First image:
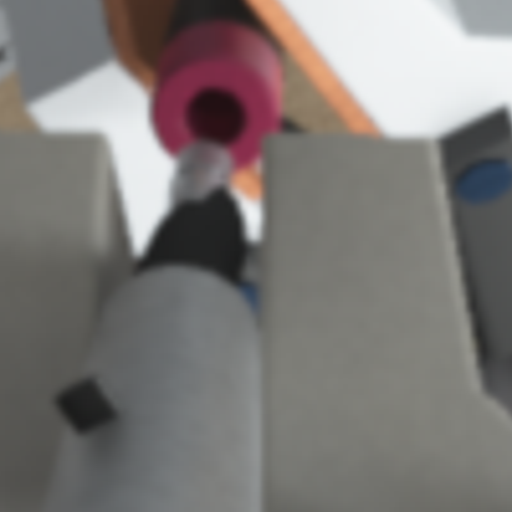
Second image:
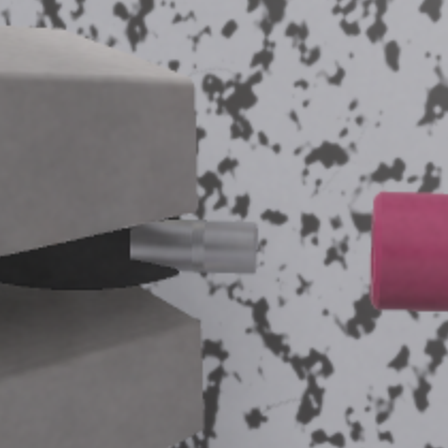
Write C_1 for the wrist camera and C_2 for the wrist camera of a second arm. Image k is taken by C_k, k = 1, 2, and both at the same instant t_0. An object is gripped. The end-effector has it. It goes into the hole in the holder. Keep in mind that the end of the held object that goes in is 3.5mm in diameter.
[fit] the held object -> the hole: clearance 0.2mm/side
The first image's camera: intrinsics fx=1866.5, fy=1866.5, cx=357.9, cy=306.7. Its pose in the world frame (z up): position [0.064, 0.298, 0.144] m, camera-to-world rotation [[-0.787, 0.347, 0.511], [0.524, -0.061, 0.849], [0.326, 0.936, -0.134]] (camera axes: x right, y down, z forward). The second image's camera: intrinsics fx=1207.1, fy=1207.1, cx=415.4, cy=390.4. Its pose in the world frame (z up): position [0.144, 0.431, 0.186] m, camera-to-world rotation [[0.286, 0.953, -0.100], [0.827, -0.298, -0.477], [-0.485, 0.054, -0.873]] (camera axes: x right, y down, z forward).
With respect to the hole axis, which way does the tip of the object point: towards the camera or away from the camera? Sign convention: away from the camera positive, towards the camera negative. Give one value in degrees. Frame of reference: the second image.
0
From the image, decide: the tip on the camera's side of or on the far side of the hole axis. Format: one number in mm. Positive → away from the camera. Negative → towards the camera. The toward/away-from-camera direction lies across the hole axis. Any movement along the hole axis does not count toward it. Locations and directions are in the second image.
0.0
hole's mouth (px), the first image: [213, 117]
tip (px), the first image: [203, 169]
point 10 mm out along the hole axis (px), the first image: [203, 183]
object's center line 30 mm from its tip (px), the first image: [163, 444]
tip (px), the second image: [256, 248]
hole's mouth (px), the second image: [372, 250]
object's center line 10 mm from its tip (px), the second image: [106, 242]
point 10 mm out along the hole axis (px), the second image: [225, 245]
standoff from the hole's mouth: 7.9 mm
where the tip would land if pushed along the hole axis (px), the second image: [372, 252]
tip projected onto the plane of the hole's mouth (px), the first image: [212, 117]
